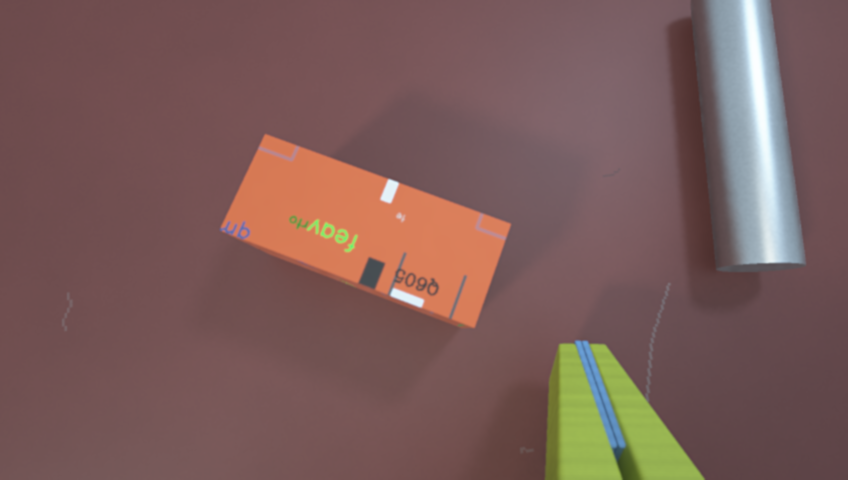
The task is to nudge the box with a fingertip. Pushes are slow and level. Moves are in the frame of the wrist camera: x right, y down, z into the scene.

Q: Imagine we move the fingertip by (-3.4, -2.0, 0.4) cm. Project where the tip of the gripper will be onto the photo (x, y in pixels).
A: (443, 281)

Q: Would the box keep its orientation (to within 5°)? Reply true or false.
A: true

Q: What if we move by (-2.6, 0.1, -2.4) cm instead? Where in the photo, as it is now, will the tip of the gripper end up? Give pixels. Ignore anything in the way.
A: (489, 391)

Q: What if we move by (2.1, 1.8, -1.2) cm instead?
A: (681, 447)
